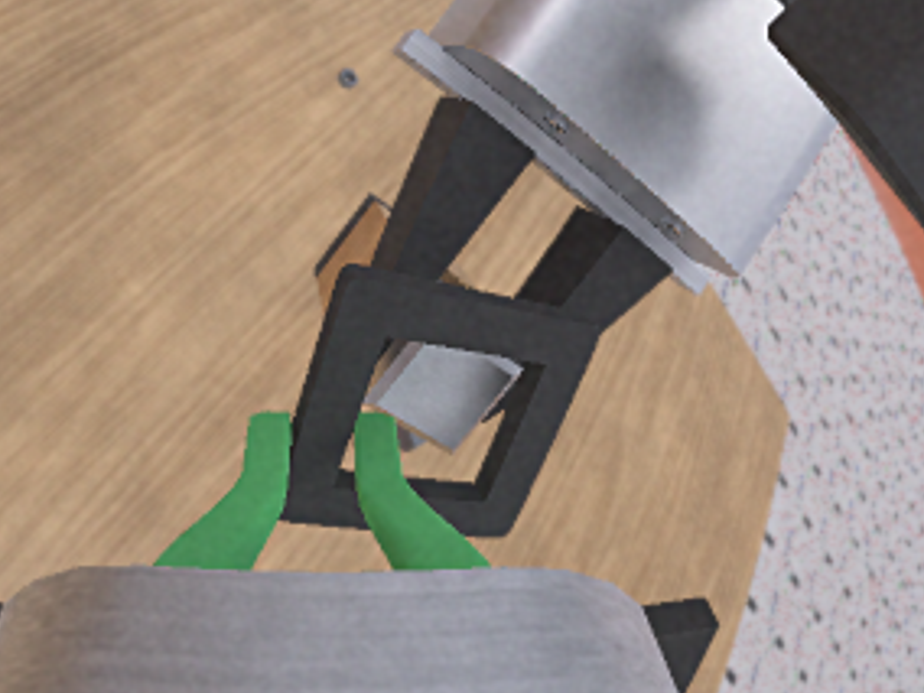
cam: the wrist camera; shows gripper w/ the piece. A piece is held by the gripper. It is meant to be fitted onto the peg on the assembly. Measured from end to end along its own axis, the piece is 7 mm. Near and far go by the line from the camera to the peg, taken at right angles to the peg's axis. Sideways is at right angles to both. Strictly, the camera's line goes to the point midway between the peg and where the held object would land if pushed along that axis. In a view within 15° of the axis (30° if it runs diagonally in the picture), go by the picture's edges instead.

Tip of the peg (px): (446, 390)
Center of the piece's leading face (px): (429, 408)
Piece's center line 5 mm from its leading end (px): (437, 422)
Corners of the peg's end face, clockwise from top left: (438, 326), (513, 376), (452, 449), (376, 404)
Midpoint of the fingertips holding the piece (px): (322, 418)
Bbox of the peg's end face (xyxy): [376, 326, 513, 449]
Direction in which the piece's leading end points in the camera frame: [-0.25, -0.33, 0.91]
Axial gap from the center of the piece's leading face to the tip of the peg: 8.2 mm
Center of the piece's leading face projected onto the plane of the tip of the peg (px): (420, 389)
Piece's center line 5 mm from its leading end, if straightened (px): (434, 421)
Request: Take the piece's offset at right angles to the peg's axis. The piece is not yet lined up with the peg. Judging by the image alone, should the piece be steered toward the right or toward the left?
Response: Toward the right
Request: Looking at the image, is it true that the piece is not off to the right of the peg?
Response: Yes
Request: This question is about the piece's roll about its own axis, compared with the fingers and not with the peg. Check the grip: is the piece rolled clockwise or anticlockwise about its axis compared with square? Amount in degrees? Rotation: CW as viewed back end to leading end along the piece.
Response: Clockwise, 16°
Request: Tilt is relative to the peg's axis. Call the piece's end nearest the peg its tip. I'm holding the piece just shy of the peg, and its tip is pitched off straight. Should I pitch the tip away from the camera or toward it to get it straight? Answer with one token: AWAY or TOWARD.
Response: AWAY
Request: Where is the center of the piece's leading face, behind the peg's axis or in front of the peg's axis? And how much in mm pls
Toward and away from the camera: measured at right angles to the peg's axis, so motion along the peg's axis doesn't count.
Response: In front, 2.7 mm
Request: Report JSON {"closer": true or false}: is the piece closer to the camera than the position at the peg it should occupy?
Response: {"closer": true}
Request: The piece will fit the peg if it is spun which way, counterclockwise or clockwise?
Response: clockwise
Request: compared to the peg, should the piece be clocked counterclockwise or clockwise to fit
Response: clockwise
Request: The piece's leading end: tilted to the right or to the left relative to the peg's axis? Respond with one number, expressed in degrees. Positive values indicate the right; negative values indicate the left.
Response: -4
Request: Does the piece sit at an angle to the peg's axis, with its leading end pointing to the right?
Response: No
